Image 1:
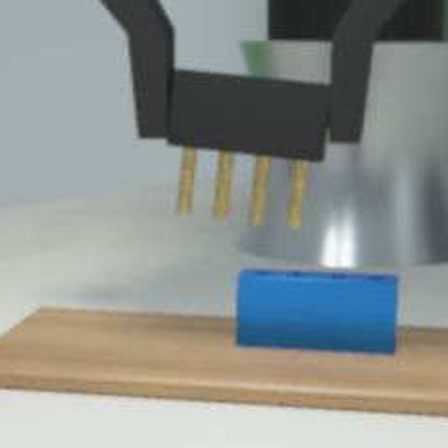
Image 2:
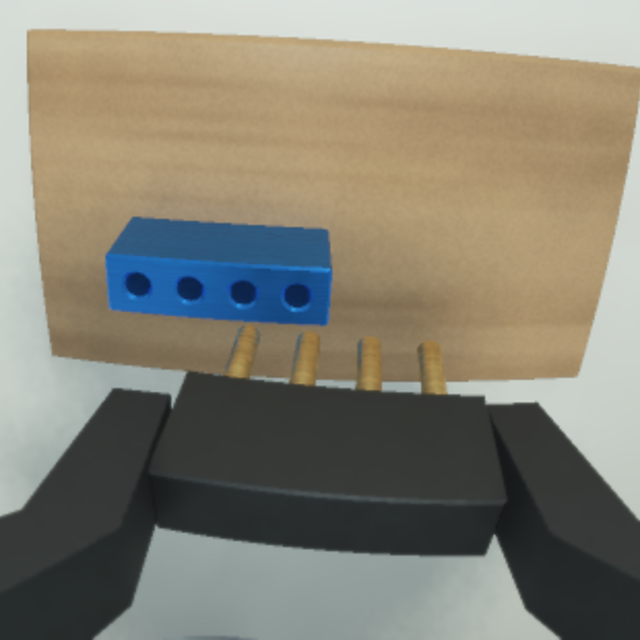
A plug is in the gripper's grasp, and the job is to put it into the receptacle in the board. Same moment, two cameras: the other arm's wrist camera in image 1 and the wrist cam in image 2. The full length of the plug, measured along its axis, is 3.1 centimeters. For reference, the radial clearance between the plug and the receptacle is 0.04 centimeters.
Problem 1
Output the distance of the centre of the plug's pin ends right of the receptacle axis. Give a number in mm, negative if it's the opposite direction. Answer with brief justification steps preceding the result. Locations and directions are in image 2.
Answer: Leading end at (338, 343), receptacle at (215, 292)
Gap along the axis ≈ 11.0 mm
Pushed straight in, it lands at (335, 303)
Its miss has a component of 120.4 px right
Scale that way ≈ 6.81 px/mm
Offset = 120.4 / 6.81 = 17.7 mm
So: +17.7
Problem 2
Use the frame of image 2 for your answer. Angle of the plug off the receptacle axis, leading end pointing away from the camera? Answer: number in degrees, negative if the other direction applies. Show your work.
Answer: Leading end at (338, 343)
30 mm back along its center line: (324, 520)
If it were straight, that would be at (353, 511)
The difference has a component of 11.6 px farther from the camera
At about 6.87 px/mm, that's 11.6 / 6.87 = 1.7 mm
Its tail end leans asin(1.7 / 30) = 3° that way, so its leading end points closer to the camera
So: -3
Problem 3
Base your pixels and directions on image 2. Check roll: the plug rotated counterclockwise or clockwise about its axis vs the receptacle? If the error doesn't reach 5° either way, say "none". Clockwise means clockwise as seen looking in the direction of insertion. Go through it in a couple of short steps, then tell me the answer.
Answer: Across its leading end, its midline runs from (238, 333) to (439, 350)
Matched to the receptacle, that would run from (238, 333) to (439, 350)
So it's rolled about 0°
So: none
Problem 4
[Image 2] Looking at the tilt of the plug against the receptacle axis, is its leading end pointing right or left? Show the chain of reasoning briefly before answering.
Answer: Leading end at (338, 343)
30 mm back along its center line: (324, 520)
If it were straight, that would be at (353, 511)
The difference has a component of 27.0 px left
At about 10.66 px/mm, that's 27.0 / 10.66 = 2.5 mm
Its tail end leans asin(2.5 / 30) = 5° that way, so its leading end points right
So: Right
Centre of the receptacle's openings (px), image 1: (318, 275)
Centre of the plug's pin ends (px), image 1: (237, 220)
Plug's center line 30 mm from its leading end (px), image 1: (254, 79)
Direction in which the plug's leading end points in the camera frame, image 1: [-0.10, 0.98, 0.15]
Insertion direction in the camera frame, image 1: [-0.01, 0.98, 0.19]
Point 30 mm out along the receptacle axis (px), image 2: (181, 422)
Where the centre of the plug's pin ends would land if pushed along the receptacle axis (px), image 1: (236, 271)
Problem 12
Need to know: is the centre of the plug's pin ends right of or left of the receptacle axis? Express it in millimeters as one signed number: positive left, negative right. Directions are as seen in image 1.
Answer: +17.5
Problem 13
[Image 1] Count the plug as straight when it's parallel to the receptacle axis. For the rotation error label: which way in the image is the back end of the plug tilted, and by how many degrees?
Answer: Right, 5°
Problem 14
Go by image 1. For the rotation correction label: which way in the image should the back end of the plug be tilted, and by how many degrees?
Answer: Left, 5°
